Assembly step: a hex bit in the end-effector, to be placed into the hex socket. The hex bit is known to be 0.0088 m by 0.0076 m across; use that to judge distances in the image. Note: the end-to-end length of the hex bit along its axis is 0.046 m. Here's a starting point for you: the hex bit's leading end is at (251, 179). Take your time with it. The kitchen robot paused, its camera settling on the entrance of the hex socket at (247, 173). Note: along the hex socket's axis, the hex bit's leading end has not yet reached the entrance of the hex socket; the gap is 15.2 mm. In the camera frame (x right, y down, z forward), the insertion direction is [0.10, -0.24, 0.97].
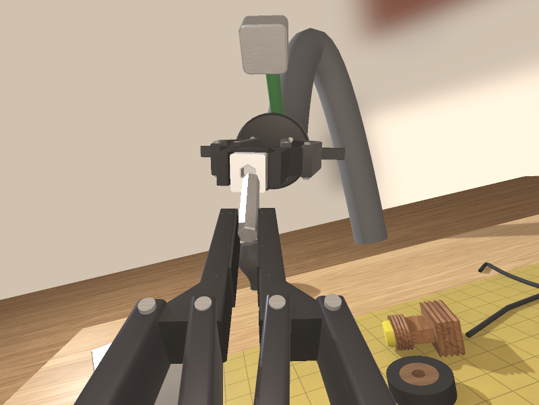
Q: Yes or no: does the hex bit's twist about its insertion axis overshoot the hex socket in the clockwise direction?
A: No
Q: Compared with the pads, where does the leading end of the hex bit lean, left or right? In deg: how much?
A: 0°
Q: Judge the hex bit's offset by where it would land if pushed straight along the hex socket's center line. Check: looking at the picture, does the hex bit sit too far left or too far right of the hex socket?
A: Too far right
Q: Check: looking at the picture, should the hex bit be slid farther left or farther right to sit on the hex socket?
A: Farther left
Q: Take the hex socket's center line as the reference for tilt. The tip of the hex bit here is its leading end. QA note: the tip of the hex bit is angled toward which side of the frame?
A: Left
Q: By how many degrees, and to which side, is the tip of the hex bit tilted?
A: 6° to the left
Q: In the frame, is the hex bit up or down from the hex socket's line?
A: It's down from the line in the frame.
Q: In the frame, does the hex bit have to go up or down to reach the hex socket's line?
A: It has to go up in the frame.
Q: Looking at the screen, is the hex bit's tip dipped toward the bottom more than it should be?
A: No
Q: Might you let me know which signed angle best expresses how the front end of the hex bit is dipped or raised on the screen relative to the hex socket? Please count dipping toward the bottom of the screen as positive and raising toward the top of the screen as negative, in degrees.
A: -19°
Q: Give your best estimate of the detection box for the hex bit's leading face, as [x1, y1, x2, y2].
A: [244, 173, 258, 185]
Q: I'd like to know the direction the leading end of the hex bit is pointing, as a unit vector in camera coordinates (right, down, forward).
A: [-0.02, -0.54, 0.84]
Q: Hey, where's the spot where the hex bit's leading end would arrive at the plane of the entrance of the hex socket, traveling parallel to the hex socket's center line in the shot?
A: (255, 175)
